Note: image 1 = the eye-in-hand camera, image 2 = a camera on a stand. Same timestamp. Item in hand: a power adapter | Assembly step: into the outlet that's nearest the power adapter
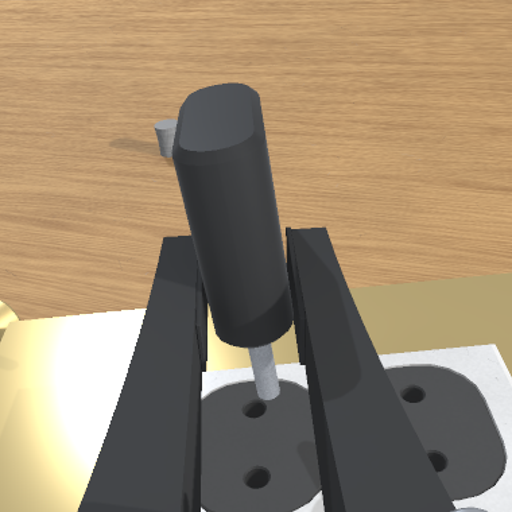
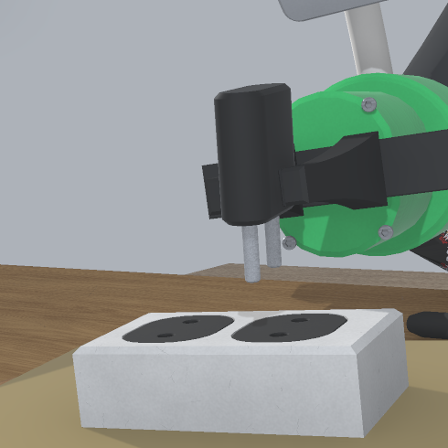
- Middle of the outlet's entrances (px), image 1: (255, 441)
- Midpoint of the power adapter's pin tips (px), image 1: (266, 362)
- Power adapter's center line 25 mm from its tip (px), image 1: (246, 261)
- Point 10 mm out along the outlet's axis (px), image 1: (250, 409)
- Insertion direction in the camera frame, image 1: [0.09, 0.81, 0.59]
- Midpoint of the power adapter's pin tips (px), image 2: (263, 273)
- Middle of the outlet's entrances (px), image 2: (289, 327)
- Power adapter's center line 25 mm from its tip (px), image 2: (258, 188)
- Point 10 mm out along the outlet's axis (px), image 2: (286, 293)
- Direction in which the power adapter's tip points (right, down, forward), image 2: [0.08, 0.98, 0.20]
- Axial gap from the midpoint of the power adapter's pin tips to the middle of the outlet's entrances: 17.2 mm
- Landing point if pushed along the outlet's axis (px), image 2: (269, 331)
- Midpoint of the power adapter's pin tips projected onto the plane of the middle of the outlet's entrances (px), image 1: (273, 419)
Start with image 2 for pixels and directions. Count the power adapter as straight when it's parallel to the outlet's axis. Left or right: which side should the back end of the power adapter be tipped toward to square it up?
Left
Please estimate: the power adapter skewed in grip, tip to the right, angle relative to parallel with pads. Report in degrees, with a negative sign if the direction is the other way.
-6.5
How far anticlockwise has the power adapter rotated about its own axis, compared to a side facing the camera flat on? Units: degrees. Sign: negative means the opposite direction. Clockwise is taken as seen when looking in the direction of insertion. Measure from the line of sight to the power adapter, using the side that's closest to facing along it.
-19.8
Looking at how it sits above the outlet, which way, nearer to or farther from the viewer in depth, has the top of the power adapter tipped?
Toward the viewer
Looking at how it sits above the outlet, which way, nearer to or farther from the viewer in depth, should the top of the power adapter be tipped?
Away from the viewer
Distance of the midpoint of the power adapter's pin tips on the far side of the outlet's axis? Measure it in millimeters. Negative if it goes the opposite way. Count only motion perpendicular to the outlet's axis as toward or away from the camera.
-3.9
